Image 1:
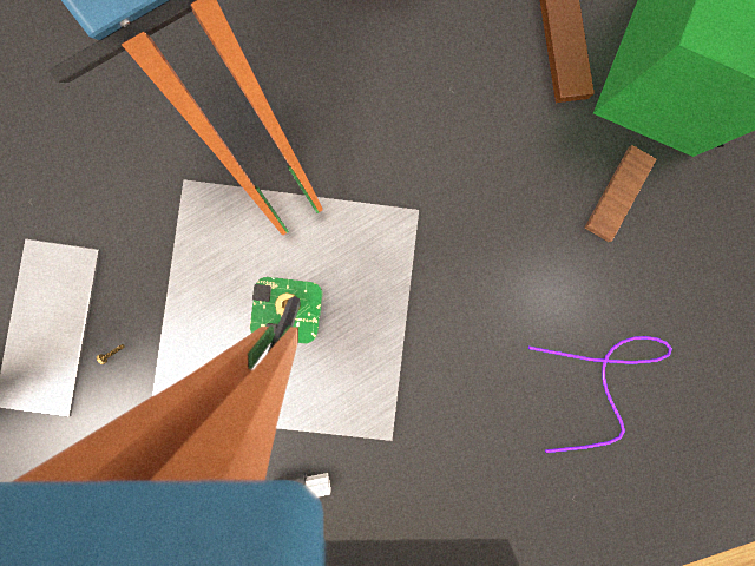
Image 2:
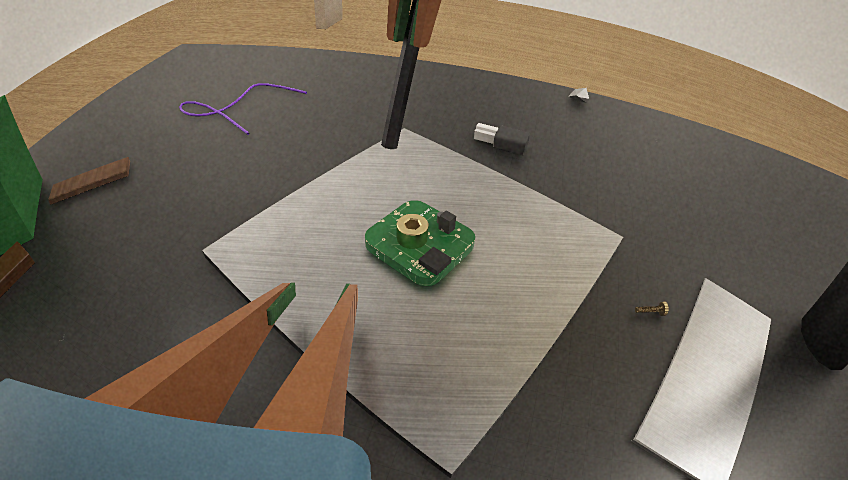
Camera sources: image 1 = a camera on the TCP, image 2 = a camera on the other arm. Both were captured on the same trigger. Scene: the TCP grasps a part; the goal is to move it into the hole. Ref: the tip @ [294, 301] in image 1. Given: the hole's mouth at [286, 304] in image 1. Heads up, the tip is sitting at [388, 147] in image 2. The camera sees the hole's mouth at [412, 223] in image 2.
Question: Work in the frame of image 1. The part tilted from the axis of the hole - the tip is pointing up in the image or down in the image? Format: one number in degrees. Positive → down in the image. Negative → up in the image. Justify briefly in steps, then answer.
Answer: Tip at [294, 301]
30 mm back along its center line: [286, 324]
If it were straight, that would be at [284, 301]
The difference has a component of 23.3 px down in the image
At about 2.09 px/mm, that's 23.3 / 2.09 = 11.1 mm
Its back end leans asin(11.1 / 30) = 22° that way, so its tip points up in the image
Answer: -22
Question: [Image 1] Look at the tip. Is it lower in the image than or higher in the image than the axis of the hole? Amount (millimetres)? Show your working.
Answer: Tip at [294, 301], hole at [286, 304]
Gap along the axis ≈ 39.8 mm
Pushed straight in, it lands at [304, 300]
Its miss has a component of 3.9 px up in the image
Scale that way ≈ 1.54 px/mm
Offset = 3.9 / 1.54 = 2.5 mm
Answer: higher, 2.5 mm
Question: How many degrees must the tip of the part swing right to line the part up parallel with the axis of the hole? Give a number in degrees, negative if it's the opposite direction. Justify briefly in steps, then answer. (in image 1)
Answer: Tip at [294, 301]
30 mm back along its center line: [286, 324]
If it were straight, that would be at [284, 301]
The difference has a component of 1.4 px right
At about 2.1 px/mm, that's 1.4 / 2.1 = 0.7 mm
Its back end leans asin(0.7 / 30) = 1° that way, so its tip points left
Answer: +1
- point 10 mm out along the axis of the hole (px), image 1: [283, 305]
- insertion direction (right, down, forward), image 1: [-0.04, 0.04, 1.00]
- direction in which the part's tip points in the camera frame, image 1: [-0.06, -0.34, 0.94]
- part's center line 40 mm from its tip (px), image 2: [408, 55]
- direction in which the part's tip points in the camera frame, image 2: [-0.22, 0.89, 0.41]
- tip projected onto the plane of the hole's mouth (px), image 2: [389, 217]
